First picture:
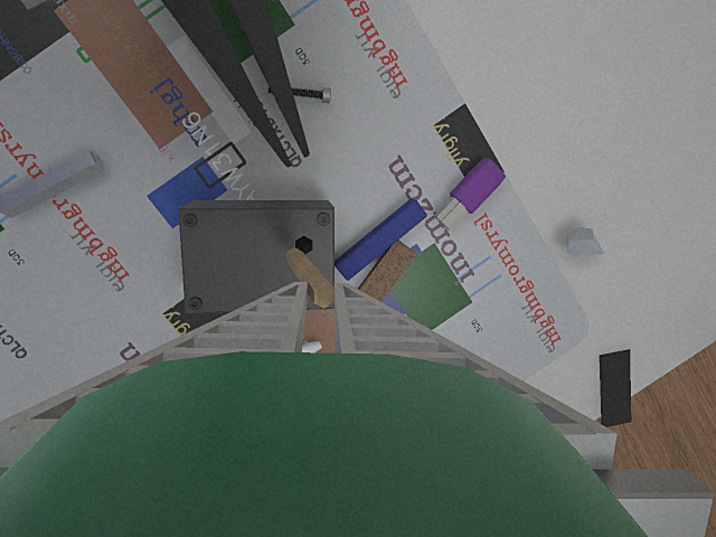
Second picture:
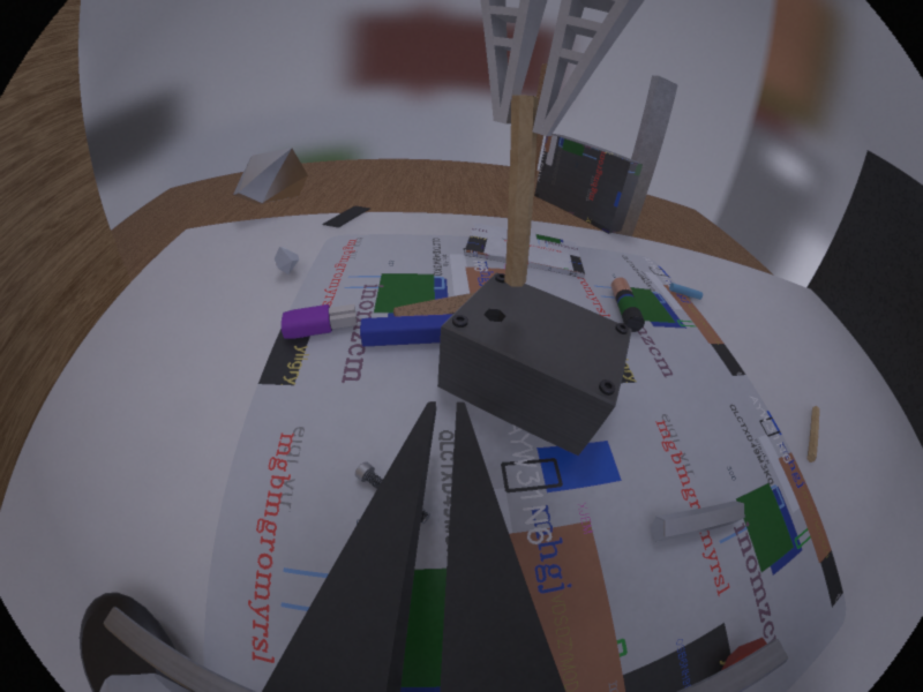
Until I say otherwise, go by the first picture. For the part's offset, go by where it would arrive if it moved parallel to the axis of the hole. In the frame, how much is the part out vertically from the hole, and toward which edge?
2 mm, toward the bottom edge

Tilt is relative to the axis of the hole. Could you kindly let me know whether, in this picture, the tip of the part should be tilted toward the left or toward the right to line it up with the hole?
The tip should be tilted toward the right.

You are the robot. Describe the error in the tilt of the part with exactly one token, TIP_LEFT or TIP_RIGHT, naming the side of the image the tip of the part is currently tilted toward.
TIP_LEFT

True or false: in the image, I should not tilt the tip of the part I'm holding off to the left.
True

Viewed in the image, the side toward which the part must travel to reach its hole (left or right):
Right
